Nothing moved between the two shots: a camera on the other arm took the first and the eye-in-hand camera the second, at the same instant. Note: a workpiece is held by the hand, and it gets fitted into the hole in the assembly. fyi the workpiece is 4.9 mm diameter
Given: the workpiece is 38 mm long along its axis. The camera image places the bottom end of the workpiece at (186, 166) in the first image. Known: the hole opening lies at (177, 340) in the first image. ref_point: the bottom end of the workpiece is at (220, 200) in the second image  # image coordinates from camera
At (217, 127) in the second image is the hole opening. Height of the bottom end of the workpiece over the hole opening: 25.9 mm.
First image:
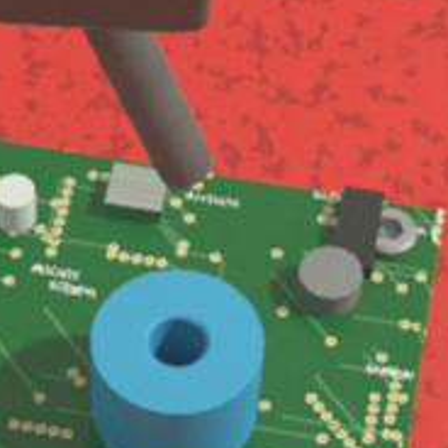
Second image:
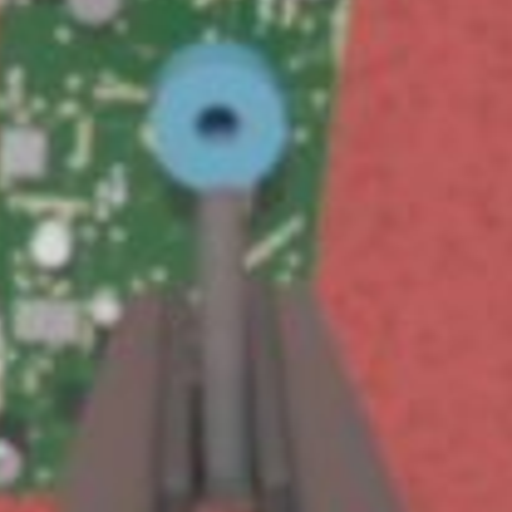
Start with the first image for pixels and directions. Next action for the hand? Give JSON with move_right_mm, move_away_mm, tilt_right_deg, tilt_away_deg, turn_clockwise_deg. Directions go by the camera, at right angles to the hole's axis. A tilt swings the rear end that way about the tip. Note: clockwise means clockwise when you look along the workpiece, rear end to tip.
{"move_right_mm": 0.0, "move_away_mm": 0.0, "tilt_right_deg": 21, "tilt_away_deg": -1, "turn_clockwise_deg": 0}
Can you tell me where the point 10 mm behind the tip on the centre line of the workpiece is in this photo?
(146, 87)
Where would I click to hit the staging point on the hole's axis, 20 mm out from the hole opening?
(183, 209)
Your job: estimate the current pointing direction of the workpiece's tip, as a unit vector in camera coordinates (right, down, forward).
[0.35, 0.50, 0.79]
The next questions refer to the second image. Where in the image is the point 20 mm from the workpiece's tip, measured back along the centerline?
(222, 338)
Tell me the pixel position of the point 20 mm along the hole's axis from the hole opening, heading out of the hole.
(220, 182)
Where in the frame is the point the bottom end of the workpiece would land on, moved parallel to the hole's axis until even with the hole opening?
(217, 127)
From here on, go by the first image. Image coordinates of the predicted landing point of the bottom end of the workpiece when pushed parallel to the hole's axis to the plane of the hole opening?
(177, 340)
